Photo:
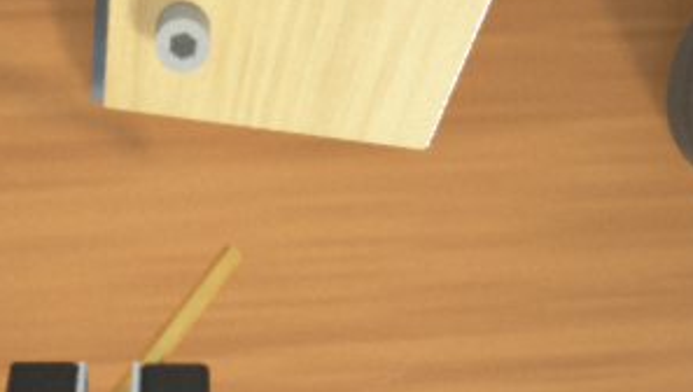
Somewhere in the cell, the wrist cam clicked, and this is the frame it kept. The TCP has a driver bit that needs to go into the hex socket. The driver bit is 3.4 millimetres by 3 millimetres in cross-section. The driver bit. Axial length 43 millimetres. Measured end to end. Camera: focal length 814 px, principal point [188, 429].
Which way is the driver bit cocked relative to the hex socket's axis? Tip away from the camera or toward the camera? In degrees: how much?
away, 4°

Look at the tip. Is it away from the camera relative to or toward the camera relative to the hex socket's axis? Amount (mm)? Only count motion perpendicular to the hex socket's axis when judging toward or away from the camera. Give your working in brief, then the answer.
Tip at [232, 252], hex socket at [182, 46]
Gap along the axis ≈ 10.7 mm
Pushed straight in, it lands at [231, 209]
Its miss has a component of 161.7 px away from the camera
Scale that way ≈ 5.79 px/mm
Offset = 161.7 / 5.79 = 27.9 mm
Final answer: away, 27.9 mm

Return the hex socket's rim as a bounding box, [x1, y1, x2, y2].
[169, 33, 195, 60]

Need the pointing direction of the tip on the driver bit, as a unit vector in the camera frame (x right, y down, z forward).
[0.46, -0.68, 0.57]
